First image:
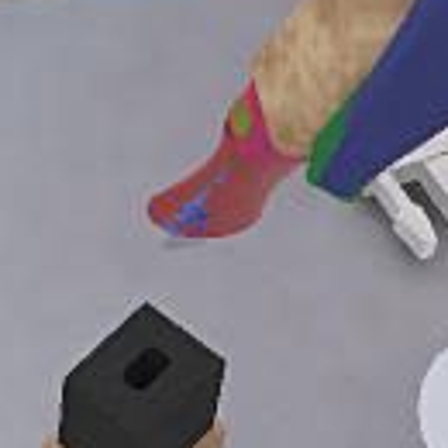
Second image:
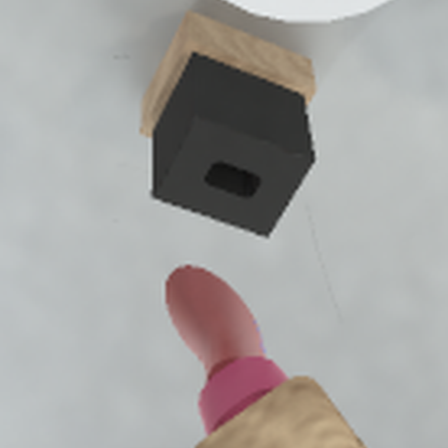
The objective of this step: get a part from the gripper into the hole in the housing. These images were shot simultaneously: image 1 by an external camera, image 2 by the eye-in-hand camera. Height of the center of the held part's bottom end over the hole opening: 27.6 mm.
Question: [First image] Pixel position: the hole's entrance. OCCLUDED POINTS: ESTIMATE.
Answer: x=145, y=368
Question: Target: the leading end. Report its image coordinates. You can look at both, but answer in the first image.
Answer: x=170, y=243
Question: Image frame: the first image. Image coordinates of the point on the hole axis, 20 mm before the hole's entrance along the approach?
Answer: x=155, y=302
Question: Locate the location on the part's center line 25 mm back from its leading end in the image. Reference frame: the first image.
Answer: x=227, y=186
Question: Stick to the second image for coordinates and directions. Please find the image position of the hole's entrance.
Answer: x=233, y=180
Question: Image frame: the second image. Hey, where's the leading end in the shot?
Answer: x=196, y=284
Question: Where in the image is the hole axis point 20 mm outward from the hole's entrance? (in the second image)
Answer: x=239, y=252
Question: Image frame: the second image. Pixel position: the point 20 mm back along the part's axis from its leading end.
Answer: x=221, y=334
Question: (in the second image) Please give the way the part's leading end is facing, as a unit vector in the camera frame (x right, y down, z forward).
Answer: [-0.25, -0.39, 0.89]
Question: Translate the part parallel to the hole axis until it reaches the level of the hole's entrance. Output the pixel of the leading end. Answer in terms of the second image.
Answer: x=192, y=180
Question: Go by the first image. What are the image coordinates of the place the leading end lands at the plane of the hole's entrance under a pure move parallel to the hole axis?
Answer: x=155, y=336
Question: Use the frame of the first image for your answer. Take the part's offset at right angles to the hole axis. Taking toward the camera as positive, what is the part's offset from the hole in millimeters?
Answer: -7 mm
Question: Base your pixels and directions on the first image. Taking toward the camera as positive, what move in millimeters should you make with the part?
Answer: 7 mm
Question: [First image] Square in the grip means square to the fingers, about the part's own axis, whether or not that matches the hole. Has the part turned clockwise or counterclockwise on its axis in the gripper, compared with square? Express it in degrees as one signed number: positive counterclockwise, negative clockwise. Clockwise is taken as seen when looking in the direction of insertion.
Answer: 33
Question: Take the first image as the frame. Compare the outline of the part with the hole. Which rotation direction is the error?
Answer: Clockwise
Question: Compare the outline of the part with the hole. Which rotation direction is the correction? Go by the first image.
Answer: Counterclockwise
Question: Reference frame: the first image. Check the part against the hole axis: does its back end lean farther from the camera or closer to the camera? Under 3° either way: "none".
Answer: closer
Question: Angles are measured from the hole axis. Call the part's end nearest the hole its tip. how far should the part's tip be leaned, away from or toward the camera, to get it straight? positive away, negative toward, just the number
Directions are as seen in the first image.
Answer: -12°
